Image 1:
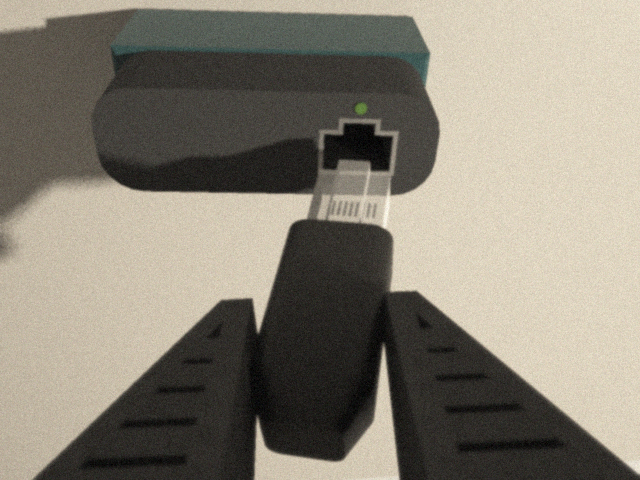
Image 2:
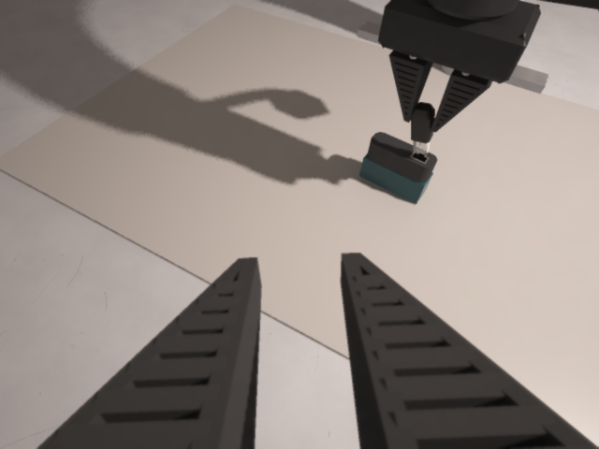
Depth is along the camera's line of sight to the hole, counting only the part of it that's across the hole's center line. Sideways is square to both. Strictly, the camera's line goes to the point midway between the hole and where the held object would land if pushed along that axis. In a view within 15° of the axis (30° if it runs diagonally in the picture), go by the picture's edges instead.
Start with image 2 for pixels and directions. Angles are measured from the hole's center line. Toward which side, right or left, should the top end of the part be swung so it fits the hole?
right
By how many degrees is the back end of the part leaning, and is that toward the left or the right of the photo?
13°, toward the left.
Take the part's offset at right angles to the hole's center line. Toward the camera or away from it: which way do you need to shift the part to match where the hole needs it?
Away
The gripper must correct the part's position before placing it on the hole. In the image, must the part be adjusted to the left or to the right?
To the right
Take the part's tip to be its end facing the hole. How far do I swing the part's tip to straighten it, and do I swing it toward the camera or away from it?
9°, toward the camera
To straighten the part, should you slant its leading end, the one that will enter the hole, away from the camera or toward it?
toward
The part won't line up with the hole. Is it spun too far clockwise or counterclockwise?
It's spun 4° too far counterclockwise.
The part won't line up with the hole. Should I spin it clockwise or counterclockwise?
Spin it 4° clockwise.
